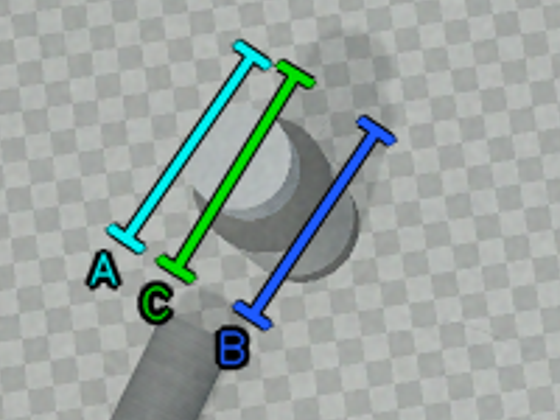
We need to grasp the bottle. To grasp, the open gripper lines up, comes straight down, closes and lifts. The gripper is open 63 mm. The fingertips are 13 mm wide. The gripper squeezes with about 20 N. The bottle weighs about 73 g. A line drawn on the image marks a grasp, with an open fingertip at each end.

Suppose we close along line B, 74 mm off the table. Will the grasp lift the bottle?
No.
